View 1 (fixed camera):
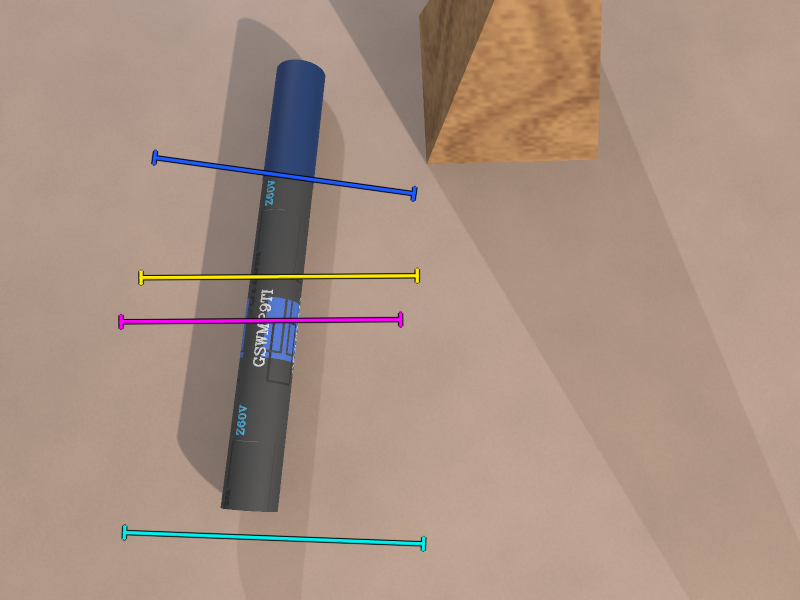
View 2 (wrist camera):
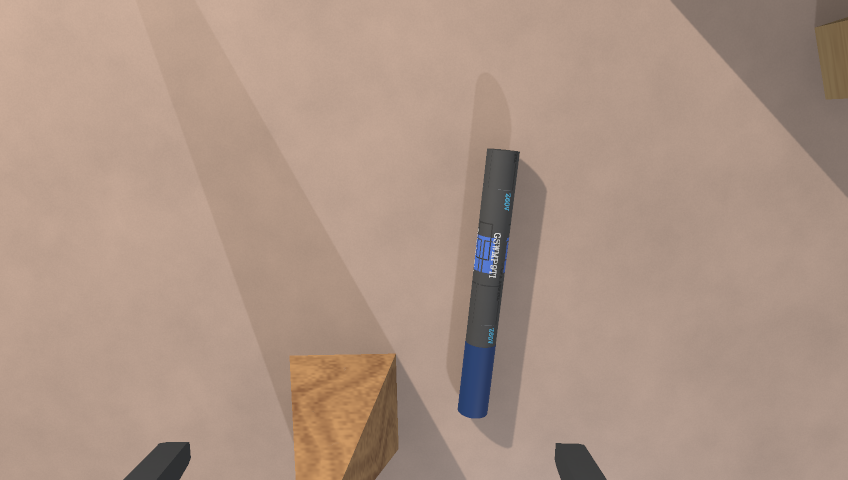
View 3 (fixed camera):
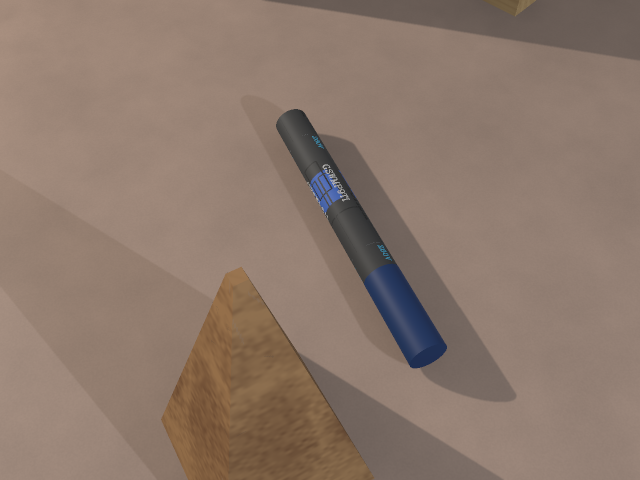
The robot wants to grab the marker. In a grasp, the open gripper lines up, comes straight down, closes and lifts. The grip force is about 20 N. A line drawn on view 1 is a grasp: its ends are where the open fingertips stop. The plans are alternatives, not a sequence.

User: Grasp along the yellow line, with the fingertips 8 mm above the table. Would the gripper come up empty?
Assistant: No.

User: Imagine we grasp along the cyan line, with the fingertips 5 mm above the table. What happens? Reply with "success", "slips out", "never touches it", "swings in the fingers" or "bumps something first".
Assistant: never touches it
